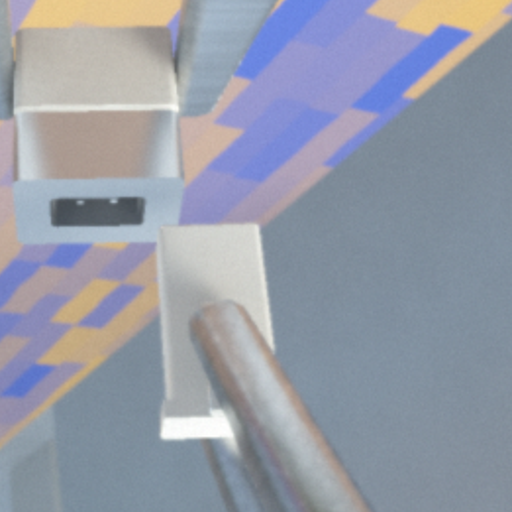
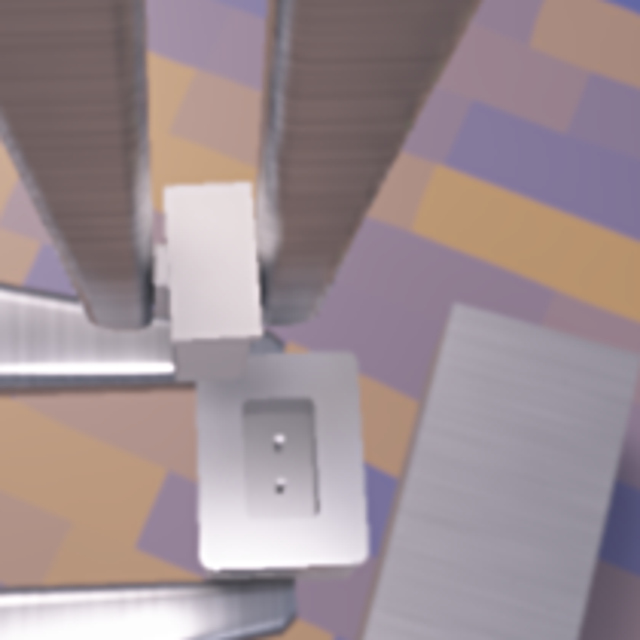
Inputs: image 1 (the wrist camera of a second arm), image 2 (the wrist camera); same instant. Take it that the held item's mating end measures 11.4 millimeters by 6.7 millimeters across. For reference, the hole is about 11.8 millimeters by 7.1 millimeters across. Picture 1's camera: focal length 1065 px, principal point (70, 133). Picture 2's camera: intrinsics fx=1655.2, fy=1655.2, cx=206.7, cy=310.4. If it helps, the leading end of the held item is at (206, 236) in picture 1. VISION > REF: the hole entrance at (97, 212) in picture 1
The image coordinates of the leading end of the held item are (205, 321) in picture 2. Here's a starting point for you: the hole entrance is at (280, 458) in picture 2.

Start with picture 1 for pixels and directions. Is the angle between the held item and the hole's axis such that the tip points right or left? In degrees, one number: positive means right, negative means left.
0.1
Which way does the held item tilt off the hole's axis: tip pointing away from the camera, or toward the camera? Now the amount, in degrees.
2.7° toward
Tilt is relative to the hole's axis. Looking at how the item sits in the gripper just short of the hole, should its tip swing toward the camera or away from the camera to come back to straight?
Its tip should swing 2.7° away from the camera.
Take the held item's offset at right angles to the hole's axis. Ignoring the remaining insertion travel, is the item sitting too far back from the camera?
No.
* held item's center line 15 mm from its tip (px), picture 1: (218, 361)
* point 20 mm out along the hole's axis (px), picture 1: (103, 364)
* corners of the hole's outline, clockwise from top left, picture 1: (49, 198), (146, 196), (143, 225), (50, 227)
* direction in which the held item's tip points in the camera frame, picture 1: [-0.02, -0.85, 0.52]
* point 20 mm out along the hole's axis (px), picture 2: (285, 425)
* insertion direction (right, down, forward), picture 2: [0.02, 0.23, 0.97]
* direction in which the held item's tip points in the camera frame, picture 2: [-0.03, 0.23, 0.97]
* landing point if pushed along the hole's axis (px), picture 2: (207, 337)
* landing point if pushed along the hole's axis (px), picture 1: (200, 182)
